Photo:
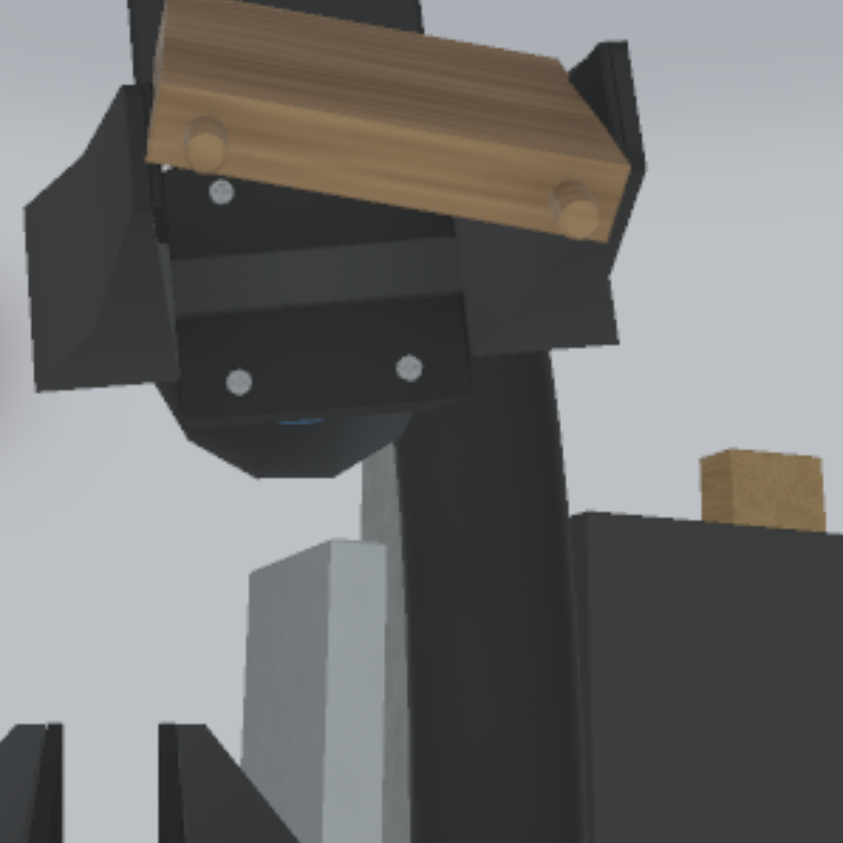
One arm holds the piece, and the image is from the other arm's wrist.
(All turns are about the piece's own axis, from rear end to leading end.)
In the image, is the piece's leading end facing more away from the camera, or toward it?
Toward

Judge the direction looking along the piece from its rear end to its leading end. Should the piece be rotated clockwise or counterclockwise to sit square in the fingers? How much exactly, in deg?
15° clockwise

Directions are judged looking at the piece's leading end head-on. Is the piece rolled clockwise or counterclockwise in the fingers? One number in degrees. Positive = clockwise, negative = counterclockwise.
15

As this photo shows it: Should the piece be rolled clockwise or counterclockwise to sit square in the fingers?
Counterclockwise
